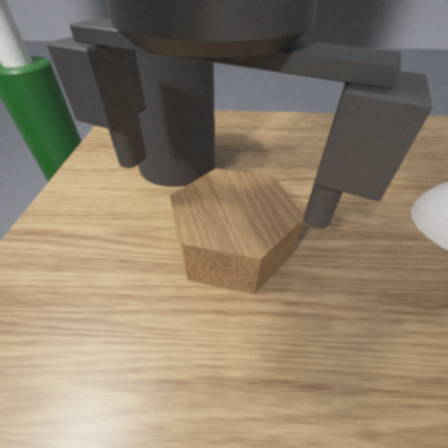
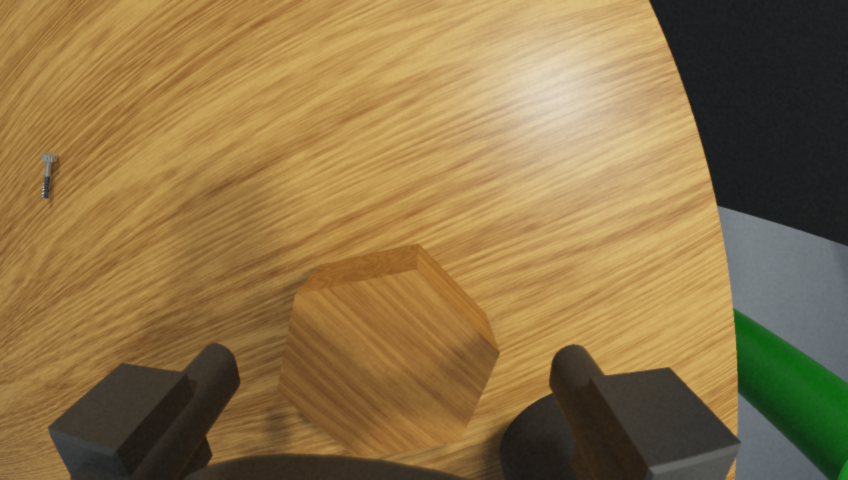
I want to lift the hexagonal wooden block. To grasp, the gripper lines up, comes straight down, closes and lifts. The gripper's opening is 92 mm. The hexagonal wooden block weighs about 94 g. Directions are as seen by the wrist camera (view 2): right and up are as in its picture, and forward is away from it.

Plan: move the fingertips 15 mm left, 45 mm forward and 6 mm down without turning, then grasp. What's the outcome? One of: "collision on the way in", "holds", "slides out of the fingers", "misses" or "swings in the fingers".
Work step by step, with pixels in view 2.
Open fingertips: (251, 349) and (477, 352)
Their height above the table: 17 mm
Way in: a finger hits the hexagonal wooden block at (497, 358).
Answer: collision on the way in

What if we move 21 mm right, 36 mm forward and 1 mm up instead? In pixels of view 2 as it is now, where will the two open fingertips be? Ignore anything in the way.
(330, 341) and (573, 336)

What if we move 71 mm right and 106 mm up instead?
(473, 17) and (719, 51)

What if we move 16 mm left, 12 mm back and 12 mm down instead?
(181, 411) and (500, 427)

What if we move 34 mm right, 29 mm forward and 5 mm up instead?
(363, 336) and (612, 328)

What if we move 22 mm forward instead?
(265, 350) and (530, 350)

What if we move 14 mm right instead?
(280, 371) and (591, 366)

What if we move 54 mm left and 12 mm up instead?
(107, 318) and (361, 333)

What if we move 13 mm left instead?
(203, 364) and (505, 372)
